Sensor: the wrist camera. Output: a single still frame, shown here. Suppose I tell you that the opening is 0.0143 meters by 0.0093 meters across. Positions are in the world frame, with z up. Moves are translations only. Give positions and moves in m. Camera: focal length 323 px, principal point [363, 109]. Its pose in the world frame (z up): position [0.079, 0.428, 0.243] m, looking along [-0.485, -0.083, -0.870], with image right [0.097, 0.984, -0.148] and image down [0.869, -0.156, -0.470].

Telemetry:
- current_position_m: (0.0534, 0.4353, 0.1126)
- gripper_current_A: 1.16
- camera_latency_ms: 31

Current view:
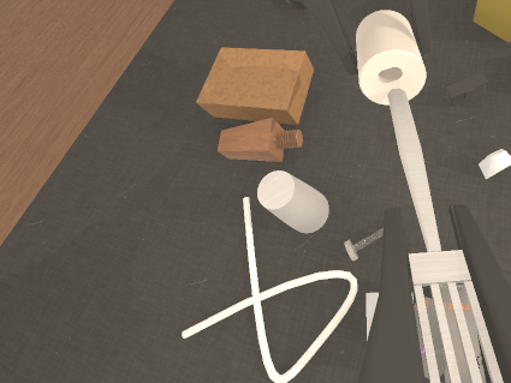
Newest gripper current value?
1.16 A
